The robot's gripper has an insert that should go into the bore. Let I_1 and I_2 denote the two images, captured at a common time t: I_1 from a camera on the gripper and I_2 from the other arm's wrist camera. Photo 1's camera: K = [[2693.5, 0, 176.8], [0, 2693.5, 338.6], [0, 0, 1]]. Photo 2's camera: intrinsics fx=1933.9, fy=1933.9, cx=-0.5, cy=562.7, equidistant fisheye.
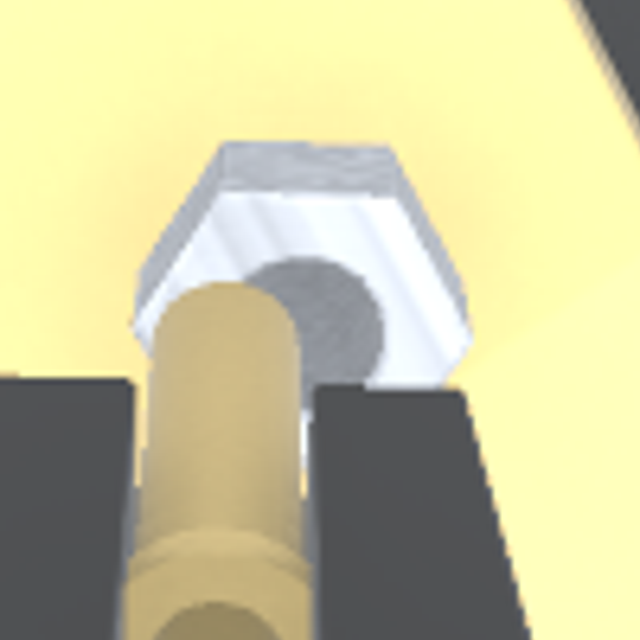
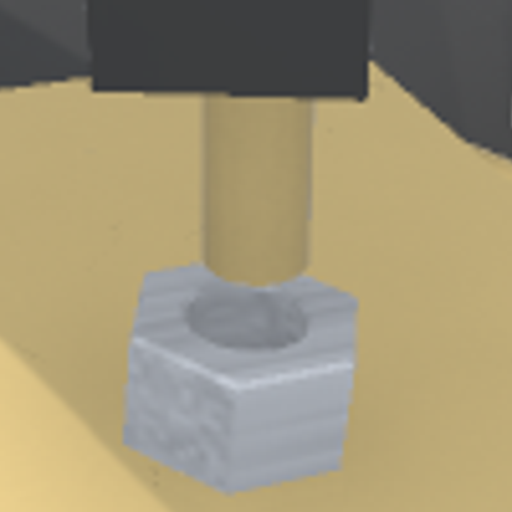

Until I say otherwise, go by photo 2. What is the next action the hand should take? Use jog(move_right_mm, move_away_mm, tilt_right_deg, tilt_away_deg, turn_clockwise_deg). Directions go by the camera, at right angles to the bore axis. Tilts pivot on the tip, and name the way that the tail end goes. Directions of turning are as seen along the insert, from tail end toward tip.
jog(-0.2, -4.0, 4, 0, 0)

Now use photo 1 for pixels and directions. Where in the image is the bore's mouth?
[302, 338]

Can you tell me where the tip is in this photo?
[225, 348]

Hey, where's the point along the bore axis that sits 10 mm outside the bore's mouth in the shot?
[304, 415]

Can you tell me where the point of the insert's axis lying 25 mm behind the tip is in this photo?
[217, 610]

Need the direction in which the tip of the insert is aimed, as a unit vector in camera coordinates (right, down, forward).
[0.03, -0.44, 0.90]

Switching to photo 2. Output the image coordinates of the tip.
[256, 257]

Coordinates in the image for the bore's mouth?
[247, 314]

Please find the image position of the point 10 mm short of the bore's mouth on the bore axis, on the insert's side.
[259, 188]

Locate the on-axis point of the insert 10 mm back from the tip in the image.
[257, 131]

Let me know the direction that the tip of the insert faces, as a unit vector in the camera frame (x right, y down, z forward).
[0.06, 0.77, 0.64]

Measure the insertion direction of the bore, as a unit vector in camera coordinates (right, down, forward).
[-0.01, 0.76, 0.64]

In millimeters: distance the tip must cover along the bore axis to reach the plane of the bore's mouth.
2.3 mm

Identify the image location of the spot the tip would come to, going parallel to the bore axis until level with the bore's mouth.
[253, 285]

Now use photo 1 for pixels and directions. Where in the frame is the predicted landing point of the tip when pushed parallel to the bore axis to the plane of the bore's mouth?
[225, 332]

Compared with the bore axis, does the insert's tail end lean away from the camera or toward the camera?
Away

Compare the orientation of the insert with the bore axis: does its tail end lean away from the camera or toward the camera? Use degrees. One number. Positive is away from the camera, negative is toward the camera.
4
